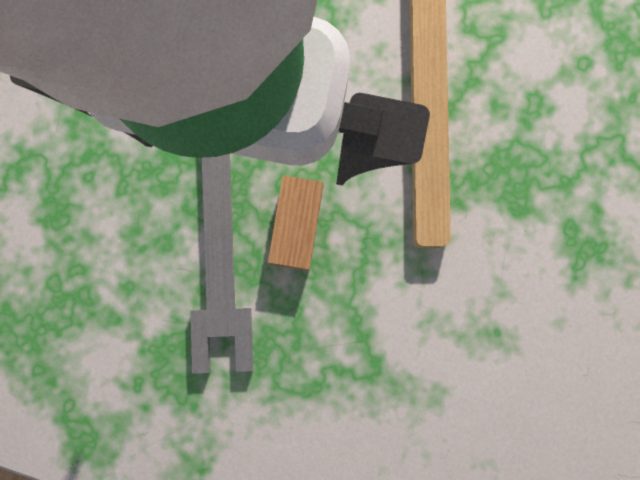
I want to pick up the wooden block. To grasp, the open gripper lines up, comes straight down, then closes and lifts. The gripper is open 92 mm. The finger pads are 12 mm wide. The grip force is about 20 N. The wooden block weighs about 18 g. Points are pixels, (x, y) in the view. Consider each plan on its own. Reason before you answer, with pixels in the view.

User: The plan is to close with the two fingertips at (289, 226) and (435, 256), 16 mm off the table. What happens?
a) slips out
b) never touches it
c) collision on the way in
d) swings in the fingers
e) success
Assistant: Way in: a finger hits the wooden block at (290, 217).
Answer: c

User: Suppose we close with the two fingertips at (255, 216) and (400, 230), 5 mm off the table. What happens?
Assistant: Way in: clear.
The fingers overlap it by 17 mm from their tips.
Width at the pads: 25 mm
Once gripped, the pads press on it head-on.
Weight: about 18 g
Center of mass: (296, 223), 3 mm horizontally from the middle of where it's gripped
The pads can hold that.
Answer: It's held firmly, and lifts cleanly.

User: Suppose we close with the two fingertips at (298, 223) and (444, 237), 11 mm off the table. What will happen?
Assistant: Way in: a finger hits the wooden block at (297, 213).
Answer: A finger hits the wooden block on the way in.
